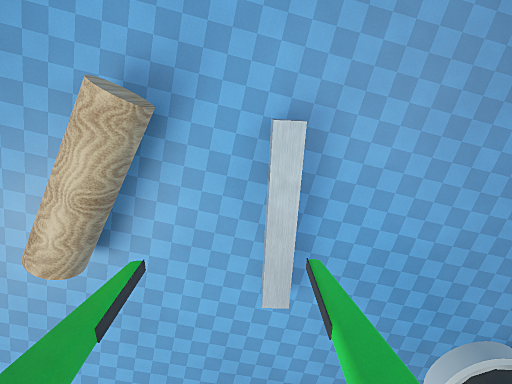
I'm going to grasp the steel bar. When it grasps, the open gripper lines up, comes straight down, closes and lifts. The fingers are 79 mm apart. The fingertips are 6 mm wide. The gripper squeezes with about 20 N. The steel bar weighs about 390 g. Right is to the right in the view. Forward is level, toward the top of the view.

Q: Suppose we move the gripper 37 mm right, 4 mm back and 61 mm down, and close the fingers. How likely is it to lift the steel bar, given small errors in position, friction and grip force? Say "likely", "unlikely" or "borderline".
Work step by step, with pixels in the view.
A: Open fingertips: (230, 221) and (340, 221)
Their height above the table: 5 mm
Way in: clear.
The fingers overlap it by 14 mm from their tips.
Width at the pads: 19 mm
Once gripped, the pads press on it head-on.
Weight: about 390 g
Center of mass: (280, 219), 4 mm horizontally from the middle of where it's gripped
The pads can hold that.
Answer: likely
